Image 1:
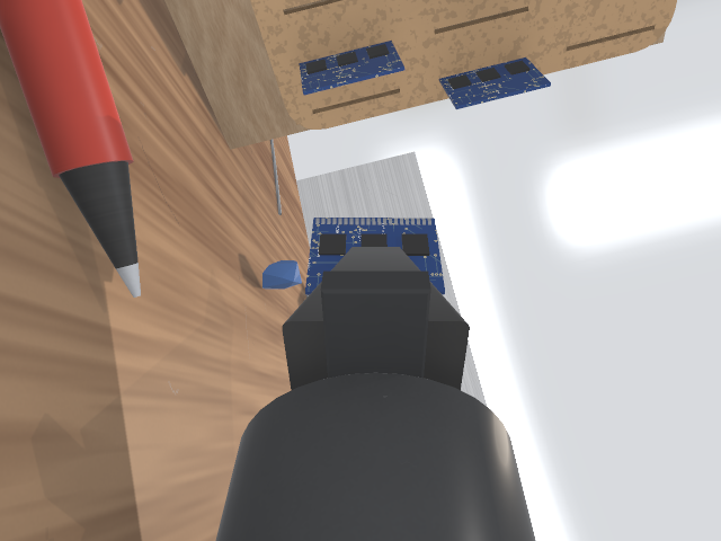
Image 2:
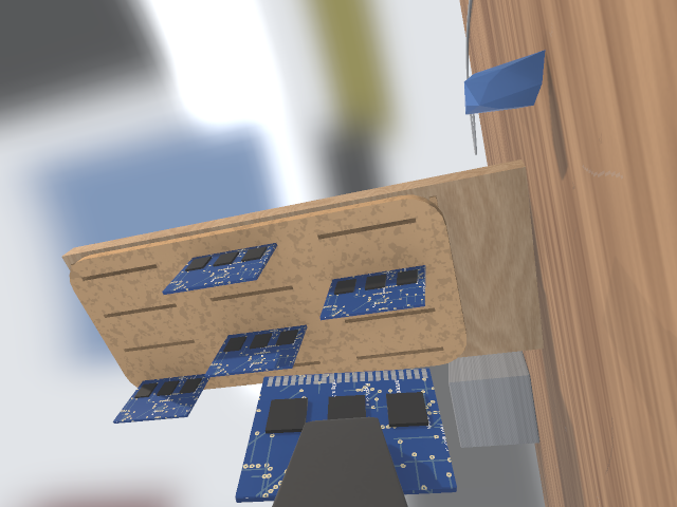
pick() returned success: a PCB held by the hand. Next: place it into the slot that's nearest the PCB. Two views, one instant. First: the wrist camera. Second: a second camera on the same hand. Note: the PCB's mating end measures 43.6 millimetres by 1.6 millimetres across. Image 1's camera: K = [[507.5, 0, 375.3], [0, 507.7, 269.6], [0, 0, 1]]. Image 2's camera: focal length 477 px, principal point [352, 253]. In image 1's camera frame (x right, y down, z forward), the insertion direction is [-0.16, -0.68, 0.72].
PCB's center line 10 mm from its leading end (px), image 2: [346, 401]

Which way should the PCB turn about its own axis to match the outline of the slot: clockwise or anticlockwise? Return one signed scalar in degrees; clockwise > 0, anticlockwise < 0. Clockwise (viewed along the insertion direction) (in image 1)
-11

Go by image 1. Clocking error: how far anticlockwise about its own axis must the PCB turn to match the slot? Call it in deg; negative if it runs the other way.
+11

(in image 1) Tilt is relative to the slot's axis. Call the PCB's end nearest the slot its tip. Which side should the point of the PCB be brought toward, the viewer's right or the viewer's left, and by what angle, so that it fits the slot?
The viewer's left, 9°

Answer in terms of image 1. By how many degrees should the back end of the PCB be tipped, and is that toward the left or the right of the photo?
9°, toward the right.
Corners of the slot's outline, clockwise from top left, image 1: [312, 110], [399, 88], [400, 92], [313, 114]
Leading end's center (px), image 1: [374, 219]
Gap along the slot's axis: 92.4 mm
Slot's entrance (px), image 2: [365, 228]
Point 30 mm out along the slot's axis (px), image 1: [364, 131]
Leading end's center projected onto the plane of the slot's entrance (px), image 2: [378, 226]
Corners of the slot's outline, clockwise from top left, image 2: [317, 235], [415, 217], [416, 222], [318, 239]
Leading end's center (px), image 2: [346, 374]
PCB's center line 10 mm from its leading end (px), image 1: [374, 237]
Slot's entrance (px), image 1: [356, 101]

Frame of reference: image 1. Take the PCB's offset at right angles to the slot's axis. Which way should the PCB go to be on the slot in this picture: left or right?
right

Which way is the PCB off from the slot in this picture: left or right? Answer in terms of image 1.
left
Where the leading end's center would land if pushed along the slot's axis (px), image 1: [345, 104]
